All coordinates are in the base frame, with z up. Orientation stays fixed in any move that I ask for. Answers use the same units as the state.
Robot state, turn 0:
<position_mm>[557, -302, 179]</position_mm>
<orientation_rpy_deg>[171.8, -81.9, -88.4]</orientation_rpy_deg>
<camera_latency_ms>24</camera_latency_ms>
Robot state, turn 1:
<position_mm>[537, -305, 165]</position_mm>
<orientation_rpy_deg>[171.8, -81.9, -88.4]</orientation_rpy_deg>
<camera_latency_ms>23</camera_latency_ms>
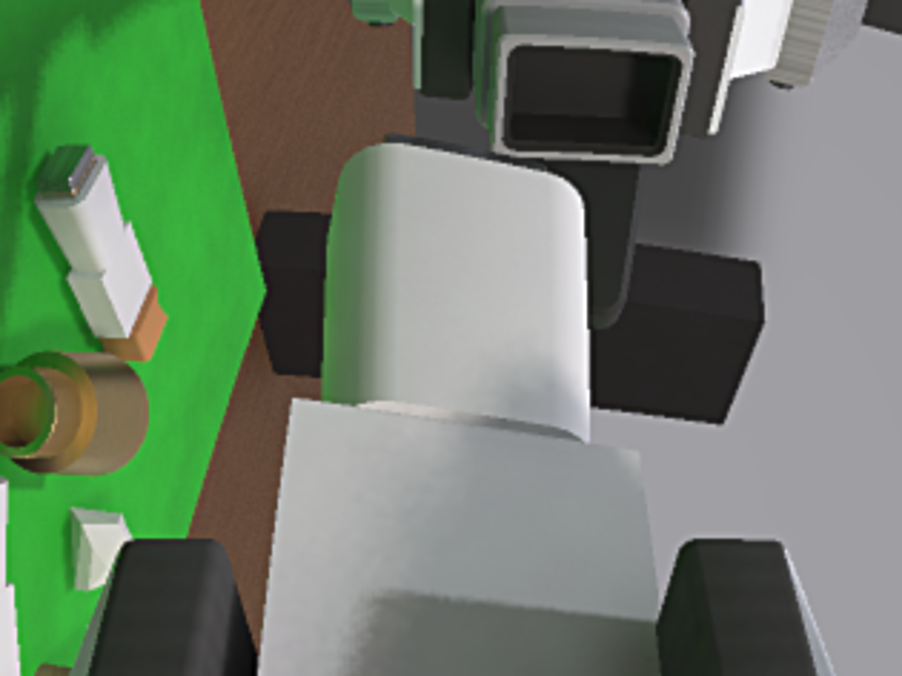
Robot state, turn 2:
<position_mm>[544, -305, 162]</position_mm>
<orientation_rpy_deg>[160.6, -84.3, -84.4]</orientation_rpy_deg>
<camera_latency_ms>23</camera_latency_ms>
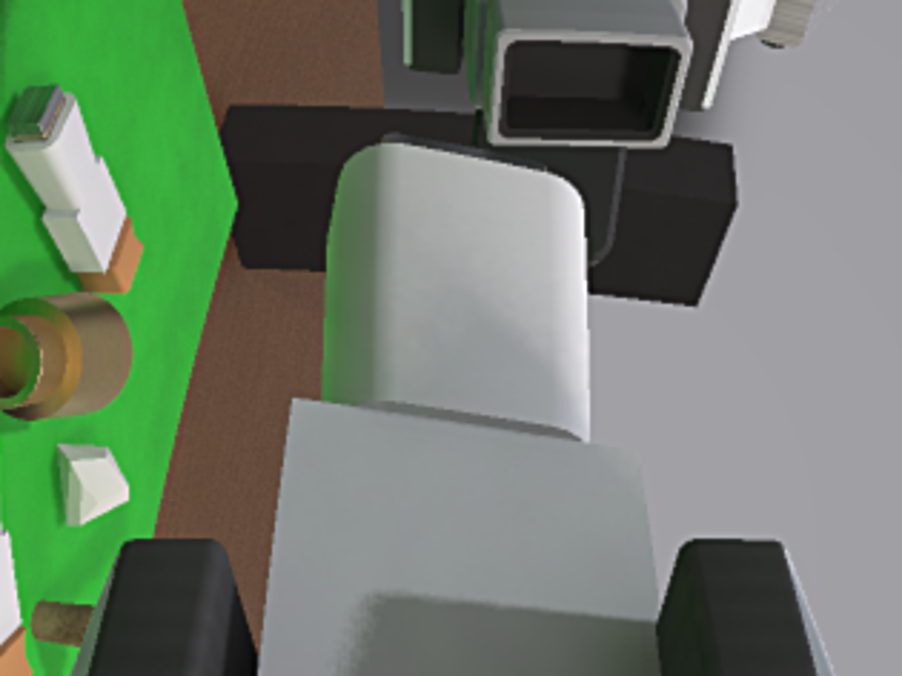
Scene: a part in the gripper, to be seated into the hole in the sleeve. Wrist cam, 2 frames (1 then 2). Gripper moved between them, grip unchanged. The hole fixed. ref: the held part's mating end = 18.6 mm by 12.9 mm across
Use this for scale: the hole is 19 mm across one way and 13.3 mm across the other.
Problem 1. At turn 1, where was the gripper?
[537, -305, 165]
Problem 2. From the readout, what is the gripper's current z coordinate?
162 mm
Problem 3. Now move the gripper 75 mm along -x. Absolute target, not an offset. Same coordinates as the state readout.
[469, -305, 162]
